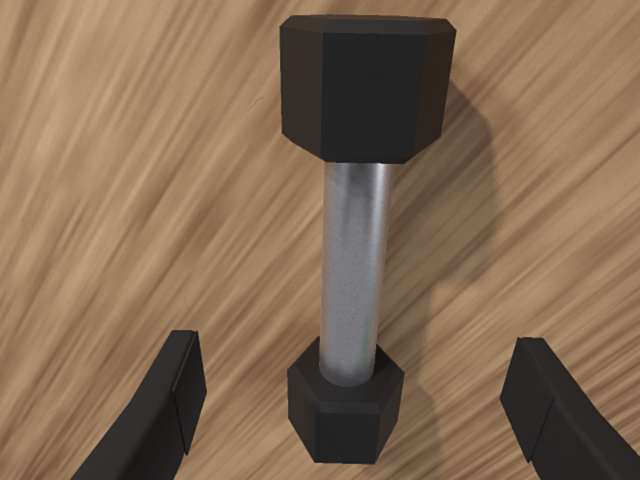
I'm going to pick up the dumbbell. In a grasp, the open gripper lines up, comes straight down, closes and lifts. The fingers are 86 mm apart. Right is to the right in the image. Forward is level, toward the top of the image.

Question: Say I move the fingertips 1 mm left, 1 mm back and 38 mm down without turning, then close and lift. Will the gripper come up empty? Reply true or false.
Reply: true
